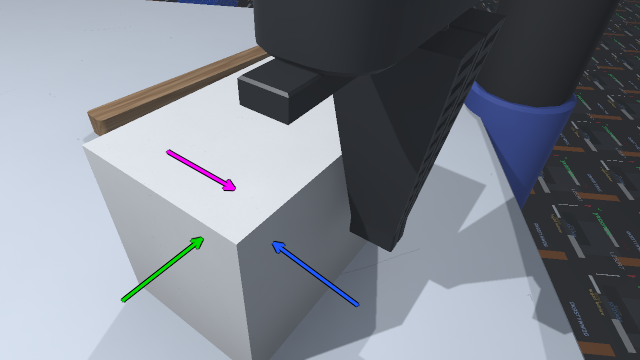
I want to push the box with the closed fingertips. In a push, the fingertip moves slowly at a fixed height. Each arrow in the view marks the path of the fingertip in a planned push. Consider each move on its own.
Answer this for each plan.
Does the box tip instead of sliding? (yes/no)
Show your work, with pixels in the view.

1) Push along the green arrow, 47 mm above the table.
Center of mass: (265, 196)
Path: (123, 300) to (201, 239)
The push is 47 mm up, and the edge of the base is 54 mm past the center of mass.
Tipping takes table friction over about 1.1, and most tables have less.
Answer: no

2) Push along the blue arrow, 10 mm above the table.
Center of mass: (265, 196)
Path: (357, 304) to (274, 243)
The push is 10 mm up, and the edge of the base is 39 mm past the center of mass.
Tipping takes table friction over about 3.9, and most tables have less.
Answer: no
